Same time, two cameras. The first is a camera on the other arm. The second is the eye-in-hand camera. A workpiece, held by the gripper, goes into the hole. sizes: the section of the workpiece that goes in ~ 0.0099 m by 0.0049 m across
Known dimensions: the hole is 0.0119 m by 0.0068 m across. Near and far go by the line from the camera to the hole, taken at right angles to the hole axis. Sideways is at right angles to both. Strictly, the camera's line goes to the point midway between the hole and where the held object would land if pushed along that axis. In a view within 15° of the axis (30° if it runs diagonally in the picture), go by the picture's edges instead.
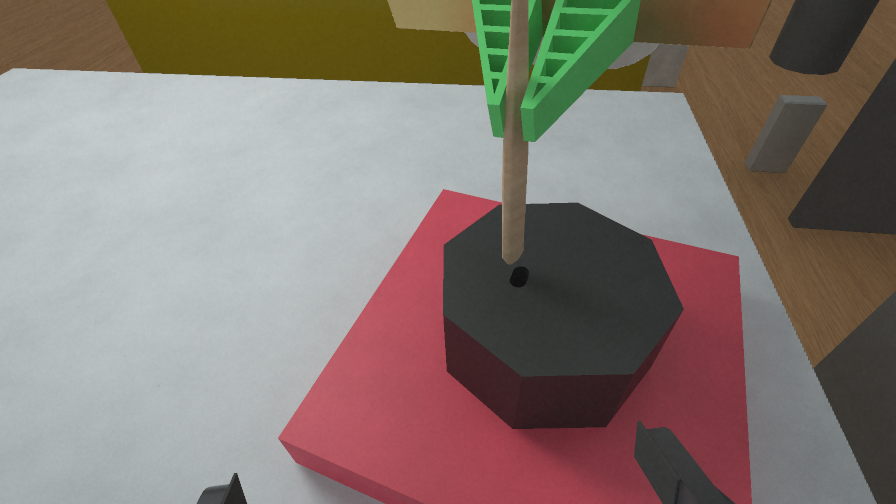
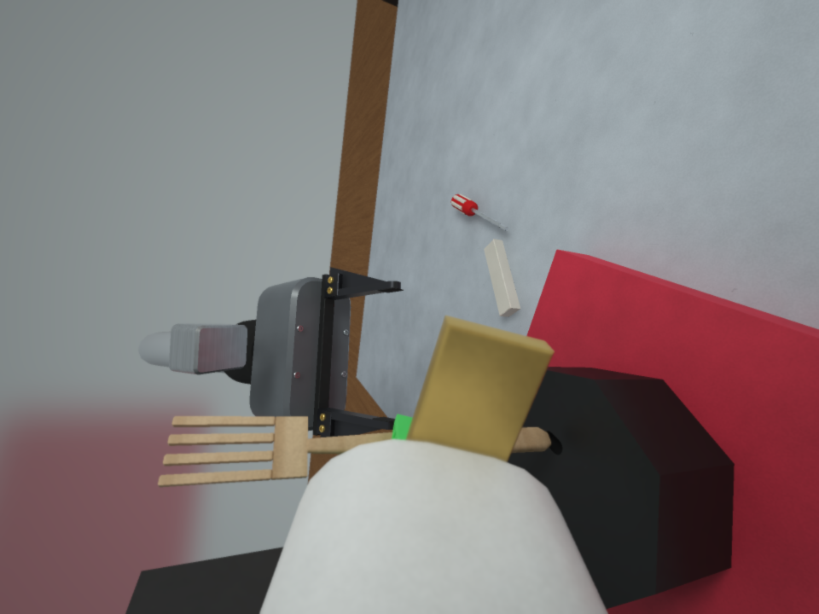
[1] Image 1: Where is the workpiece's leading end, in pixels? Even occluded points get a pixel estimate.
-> [512, 260]
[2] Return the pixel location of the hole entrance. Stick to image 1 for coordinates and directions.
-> [519, 276]
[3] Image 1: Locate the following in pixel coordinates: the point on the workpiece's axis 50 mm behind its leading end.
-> [515, 153]
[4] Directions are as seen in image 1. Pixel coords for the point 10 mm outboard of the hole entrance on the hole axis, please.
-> [521, 259]
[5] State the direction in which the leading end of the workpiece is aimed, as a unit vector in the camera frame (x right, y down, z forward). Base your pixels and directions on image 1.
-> [0.08, 0.71, 0.70]
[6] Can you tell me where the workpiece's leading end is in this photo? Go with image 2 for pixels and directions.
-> [547, 438]
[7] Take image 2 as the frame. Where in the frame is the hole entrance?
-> [552, 442]
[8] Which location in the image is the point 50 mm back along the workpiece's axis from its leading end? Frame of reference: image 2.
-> [447, 441]
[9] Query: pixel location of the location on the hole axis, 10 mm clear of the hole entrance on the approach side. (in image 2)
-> [535, 444]
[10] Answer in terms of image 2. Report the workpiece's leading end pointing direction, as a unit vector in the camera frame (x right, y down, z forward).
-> [0.90, 0.13, 0.41]
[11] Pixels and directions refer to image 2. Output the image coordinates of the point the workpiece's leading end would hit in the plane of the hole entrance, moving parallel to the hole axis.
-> [558, 437]
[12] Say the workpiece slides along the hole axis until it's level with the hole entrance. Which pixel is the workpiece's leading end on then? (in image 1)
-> [511, 270]
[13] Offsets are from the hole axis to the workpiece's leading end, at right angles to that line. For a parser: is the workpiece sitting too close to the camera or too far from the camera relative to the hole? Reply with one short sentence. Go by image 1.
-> It is too far from the camera.
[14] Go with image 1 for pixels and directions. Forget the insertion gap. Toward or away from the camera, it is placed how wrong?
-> Too far away from the camera
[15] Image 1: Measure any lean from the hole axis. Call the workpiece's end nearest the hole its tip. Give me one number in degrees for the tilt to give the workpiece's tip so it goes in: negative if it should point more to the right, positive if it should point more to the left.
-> +3.0°
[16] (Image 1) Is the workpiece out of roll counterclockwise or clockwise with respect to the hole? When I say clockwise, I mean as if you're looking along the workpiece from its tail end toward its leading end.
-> clockwise
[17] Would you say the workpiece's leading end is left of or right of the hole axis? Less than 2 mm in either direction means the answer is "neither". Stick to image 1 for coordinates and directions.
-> left
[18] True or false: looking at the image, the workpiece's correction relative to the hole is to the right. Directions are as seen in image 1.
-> True
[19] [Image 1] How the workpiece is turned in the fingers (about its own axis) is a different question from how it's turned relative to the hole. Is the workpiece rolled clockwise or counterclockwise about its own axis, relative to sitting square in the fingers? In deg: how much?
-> clockwise, 30.4°
